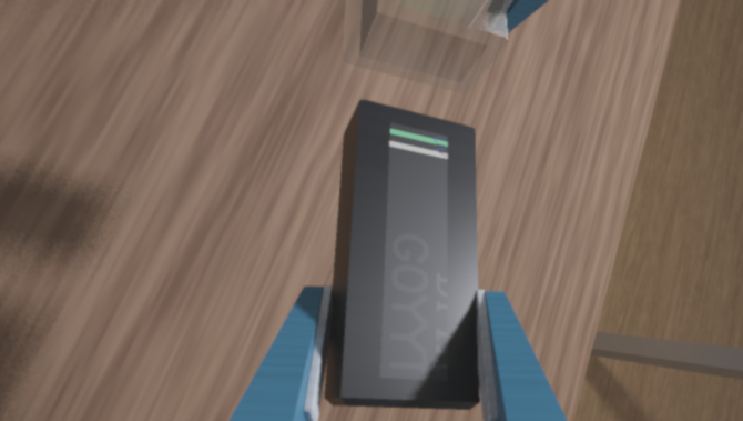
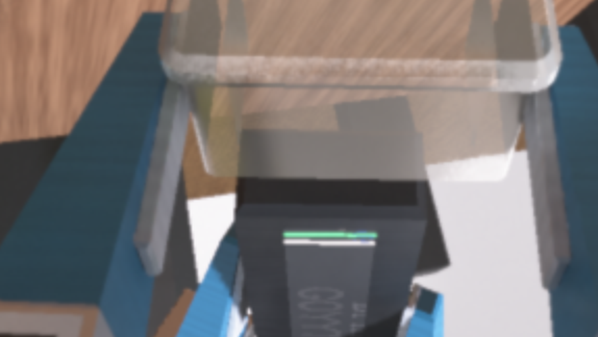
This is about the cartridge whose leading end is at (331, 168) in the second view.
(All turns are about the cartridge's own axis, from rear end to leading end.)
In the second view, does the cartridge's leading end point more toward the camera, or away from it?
Toward
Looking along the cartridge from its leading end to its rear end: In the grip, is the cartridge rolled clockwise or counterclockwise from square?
Counterclockwise
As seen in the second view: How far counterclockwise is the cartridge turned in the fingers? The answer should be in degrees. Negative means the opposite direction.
20.5
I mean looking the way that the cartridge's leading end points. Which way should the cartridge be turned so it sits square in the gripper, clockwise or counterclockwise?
Counterclockwise
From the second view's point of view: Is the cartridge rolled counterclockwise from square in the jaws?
Yes
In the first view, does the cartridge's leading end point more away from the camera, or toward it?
Away
